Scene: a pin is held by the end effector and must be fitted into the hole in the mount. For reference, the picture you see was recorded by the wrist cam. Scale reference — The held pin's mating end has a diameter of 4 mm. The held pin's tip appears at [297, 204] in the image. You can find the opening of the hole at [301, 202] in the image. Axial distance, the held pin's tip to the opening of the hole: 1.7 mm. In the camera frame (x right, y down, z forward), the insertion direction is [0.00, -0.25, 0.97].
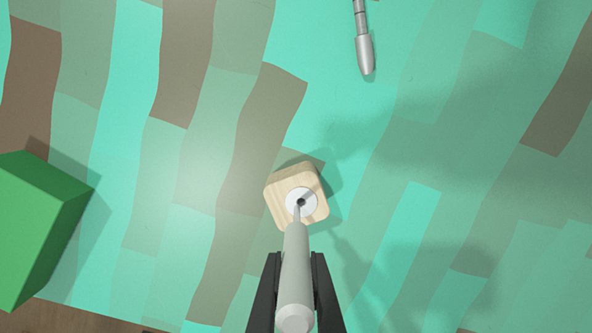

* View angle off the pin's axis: 20.6°
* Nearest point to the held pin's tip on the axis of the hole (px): [301, 203]
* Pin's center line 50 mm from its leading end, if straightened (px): [297, 246]
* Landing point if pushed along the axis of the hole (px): [297, 203]
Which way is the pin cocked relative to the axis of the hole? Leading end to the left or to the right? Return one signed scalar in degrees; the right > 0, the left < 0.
+0.5
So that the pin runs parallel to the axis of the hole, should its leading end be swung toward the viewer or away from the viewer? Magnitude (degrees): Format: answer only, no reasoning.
Toward, 1.6°
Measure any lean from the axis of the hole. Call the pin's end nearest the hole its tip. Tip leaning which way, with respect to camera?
Away from the camera.
